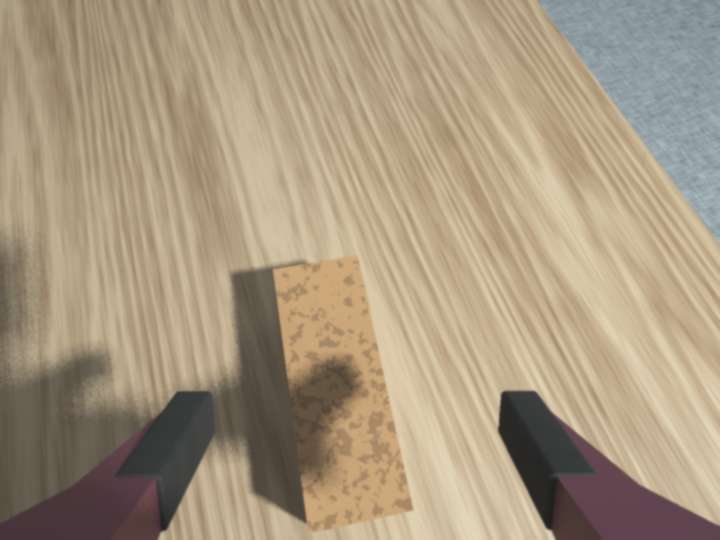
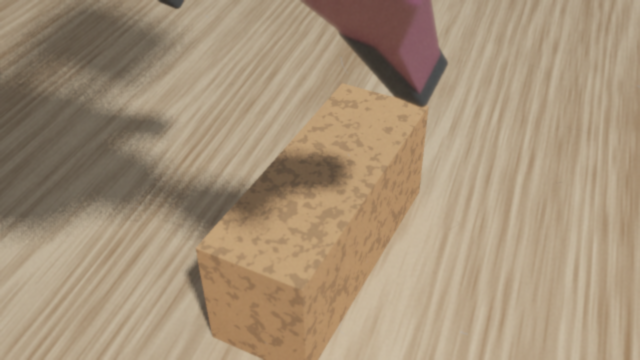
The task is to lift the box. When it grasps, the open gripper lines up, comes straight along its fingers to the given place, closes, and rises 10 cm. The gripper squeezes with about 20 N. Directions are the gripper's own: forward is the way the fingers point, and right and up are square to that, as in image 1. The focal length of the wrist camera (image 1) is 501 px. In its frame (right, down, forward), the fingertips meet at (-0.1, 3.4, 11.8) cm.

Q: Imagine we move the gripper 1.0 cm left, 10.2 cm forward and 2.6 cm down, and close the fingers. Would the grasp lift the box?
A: Yes

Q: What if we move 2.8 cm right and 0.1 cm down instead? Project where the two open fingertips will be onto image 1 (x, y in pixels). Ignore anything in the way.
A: (333, 417) and (616, 416)

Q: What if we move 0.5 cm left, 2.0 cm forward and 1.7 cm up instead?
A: (210, 316) and (462, 316)

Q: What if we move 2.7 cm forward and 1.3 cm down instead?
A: (242, 405) and (470, 404)

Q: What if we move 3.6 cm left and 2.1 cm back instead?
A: (0, 468) and (345, 467)
